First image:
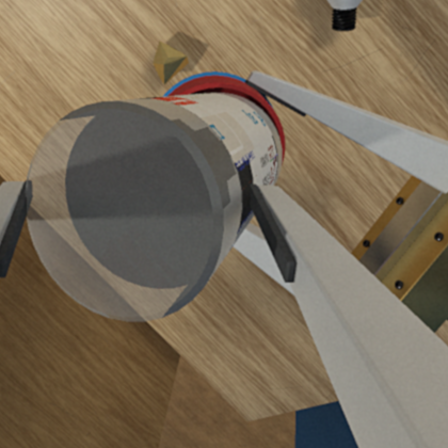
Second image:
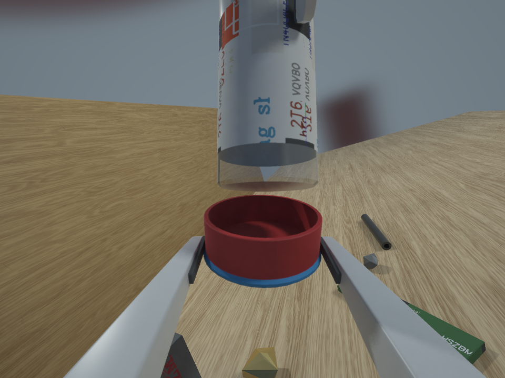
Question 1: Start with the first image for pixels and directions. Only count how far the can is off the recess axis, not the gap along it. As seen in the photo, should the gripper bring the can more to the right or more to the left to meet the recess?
It should bring it more to the left.
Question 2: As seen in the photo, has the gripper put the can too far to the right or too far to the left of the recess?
It has put it too far to the right.
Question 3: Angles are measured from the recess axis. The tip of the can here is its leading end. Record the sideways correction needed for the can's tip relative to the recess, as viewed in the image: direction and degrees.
Left, 15°
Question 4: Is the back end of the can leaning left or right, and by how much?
Left, 15°
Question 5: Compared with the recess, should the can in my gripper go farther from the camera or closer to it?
It should go farther from the camera.
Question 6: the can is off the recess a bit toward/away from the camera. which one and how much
toward, 3 mm
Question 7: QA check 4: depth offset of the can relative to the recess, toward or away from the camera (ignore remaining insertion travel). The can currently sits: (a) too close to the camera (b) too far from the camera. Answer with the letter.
a
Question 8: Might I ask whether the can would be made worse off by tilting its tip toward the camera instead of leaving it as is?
No
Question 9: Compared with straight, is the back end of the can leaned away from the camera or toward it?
Toward the camera
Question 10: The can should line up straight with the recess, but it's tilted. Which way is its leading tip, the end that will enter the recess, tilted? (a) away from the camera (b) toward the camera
a
